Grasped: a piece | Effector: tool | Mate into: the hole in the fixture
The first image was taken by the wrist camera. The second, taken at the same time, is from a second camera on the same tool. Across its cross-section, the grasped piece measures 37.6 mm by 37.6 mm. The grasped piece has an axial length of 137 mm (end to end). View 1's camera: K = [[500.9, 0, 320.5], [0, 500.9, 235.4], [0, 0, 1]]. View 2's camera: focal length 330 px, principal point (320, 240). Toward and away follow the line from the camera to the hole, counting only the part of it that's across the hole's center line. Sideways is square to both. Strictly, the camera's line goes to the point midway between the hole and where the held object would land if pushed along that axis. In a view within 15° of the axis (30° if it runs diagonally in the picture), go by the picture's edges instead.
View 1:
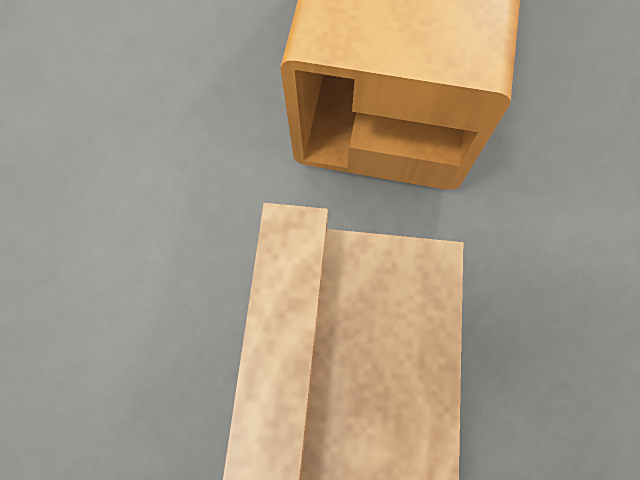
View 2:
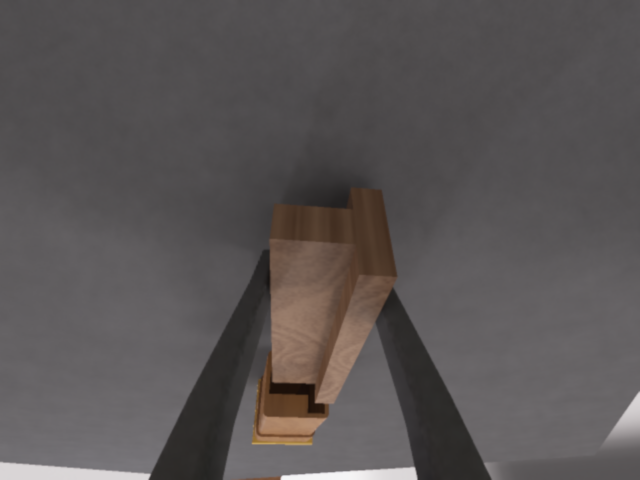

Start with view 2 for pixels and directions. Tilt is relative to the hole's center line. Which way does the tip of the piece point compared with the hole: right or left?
Right
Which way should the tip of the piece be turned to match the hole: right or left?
Left
